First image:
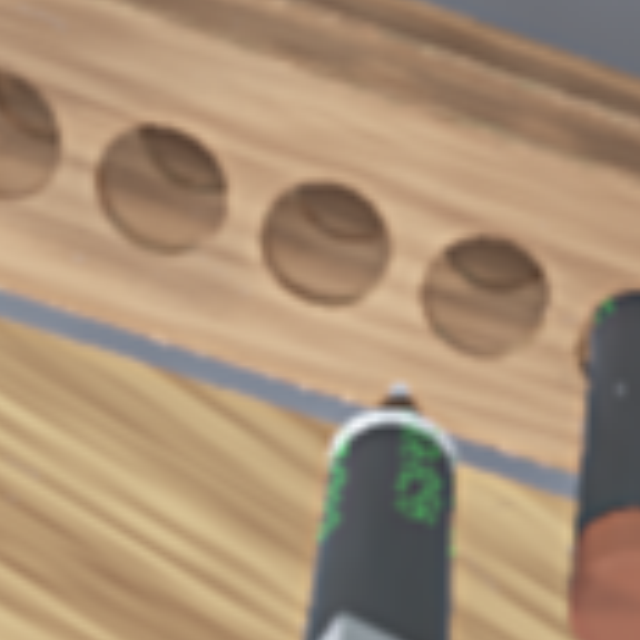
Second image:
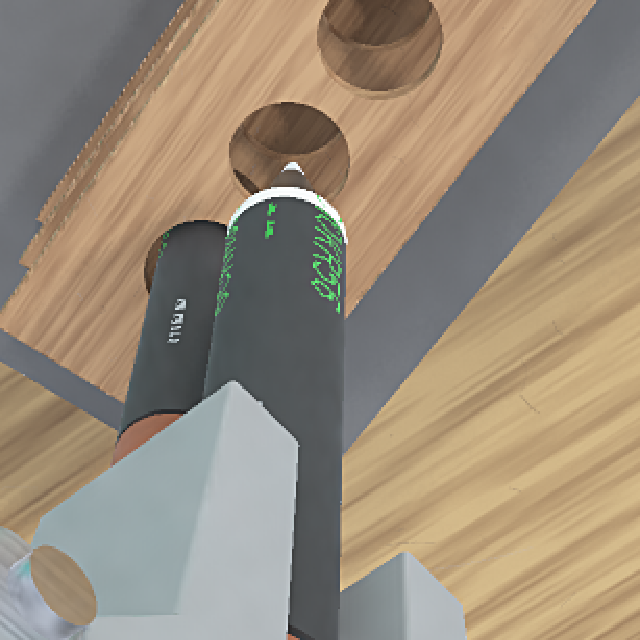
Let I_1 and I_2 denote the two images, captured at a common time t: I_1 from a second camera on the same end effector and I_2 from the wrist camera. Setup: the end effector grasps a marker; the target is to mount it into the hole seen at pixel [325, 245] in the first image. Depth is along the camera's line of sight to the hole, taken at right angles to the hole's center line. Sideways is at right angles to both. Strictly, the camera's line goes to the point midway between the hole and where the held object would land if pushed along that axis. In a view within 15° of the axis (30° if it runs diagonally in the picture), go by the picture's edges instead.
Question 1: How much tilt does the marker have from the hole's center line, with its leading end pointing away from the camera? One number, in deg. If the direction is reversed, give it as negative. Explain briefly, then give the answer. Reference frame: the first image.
If it were straight, the marker would be seen about 26° from end-on
It's seen about 24° from end-on
Its back end leans 26 - 24 = 2° closer to the camera, so its leading end points farther from the camera
Answer: 2

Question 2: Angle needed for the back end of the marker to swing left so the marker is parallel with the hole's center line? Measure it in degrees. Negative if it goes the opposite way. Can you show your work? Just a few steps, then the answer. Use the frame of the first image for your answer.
Leading end at x=400, y=389
30 mm back along its center line: x=387, y=526
If it were straight, that would be at x=360, y=528
The difference has a component of 24.9 px right
At about 11.0 px/mm, that's 24.9 / 11.0 = 2.3 mm
Its back end leans asin(2.3 / 30) = 4° that way, so its leading end points left
Answer: 4

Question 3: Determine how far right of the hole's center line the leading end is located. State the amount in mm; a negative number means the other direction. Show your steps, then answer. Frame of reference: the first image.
Leading end at x=400, y=389, hole at x=325, y=245
Gap along the axis ≈ 22.4 mm
Pushed straight in, it lands at x=424, y=306
Its miss has a component of 113.0 px right
Scale that way ≈ 8.87 px/mm
Offset = 113.0 / 8.87 = 12.7 mm
Answer: 12.7

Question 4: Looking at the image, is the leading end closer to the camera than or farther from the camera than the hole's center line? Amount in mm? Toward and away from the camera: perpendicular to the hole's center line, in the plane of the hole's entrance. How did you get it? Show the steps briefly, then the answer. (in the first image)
The first image: leading end at x=400, y=389, hole at x=325, y=245
The second image: leading end at x=293, y=167, hole at x=379, y=39
Let g be the gap along the axis, d the offset away from the first image's camera, and s the offset to the right in the first image
s ≈ 12.7 mm
In the first image it looks 10.3 mm out along the axis: 0.39 g + 0.92 d - 0.07 s = 10.3
In the second image it looks 13.0 mm out along the axis: 0.27 g - 0.67 d + 0.69 s = 13.0
Solving: g = 22.4 mm, d = 2.7 mm
Answer: farther, 2.7 mm

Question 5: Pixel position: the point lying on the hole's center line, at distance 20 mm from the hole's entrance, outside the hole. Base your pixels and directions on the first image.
x=296, y=314

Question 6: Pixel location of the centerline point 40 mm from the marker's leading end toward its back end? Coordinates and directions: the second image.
x=277, y=348

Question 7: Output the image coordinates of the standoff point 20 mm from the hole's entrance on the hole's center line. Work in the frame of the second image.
x=384, y=88

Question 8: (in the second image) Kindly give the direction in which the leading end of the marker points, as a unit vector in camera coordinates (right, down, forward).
[-0.03, -0.54, 0.84]

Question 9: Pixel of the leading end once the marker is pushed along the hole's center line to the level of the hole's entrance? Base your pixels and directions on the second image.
x=296, y=105
